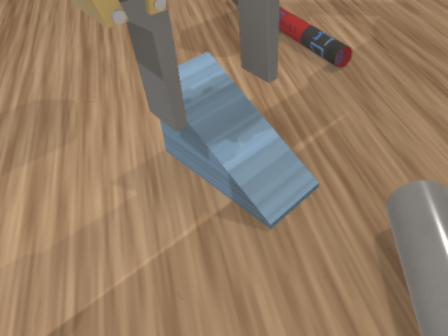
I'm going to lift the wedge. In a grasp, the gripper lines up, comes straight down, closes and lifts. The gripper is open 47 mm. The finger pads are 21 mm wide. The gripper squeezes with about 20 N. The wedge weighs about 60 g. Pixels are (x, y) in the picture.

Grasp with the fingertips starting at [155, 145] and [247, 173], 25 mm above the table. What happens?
It slips out as the fingers close.
